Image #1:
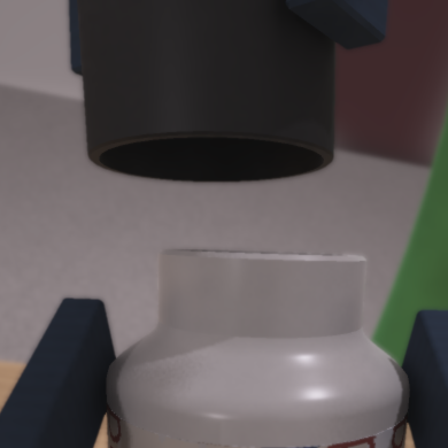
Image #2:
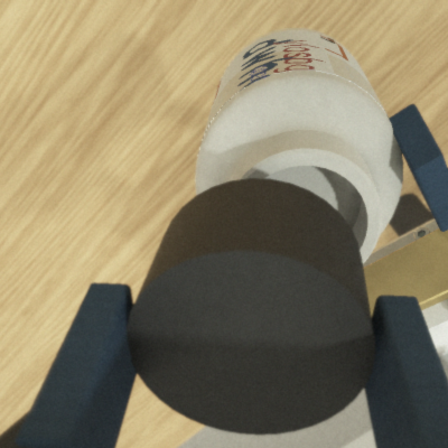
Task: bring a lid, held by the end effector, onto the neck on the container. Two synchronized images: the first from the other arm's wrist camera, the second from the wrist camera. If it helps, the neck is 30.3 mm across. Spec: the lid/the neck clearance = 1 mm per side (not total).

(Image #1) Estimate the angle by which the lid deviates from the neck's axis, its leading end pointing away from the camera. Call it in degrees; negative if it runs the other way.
-2

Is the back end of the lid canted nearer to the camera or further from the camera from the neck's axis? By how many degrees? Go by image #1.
further, 2°

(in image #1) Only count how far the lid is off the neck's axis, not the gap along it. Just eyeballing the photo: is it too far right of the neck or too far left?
It's too far left.

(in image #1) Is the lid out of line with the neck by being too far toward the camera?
No

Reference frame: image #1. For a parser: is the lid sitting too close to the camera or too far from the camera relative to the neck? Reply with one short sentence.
It is too far from the camera.

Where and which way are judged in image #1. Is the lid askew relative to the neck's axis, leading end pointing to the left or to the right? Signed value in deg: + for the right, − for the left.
2
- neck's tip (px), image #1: (262, 252)
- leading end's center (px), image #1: (213, 164)
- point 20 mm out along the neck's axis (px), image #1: (267, 105)
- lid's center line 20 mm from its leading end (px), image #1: (209, 14)
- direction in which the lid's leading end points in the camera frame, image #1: [0.01, 0.99, 0.17]
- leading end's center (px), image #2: (259, 274)
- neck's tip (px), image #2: (301, 229)
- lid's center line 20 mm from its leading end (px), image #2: (249, 352)
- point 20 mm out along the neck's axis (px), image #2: (308, 291)
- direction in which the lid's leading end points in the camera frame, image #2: [0.08, -0.66, 0.75]
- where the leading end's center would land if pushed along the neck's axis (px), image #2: (260, 238)
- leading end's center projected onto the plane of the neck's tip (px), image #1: (212, 250)
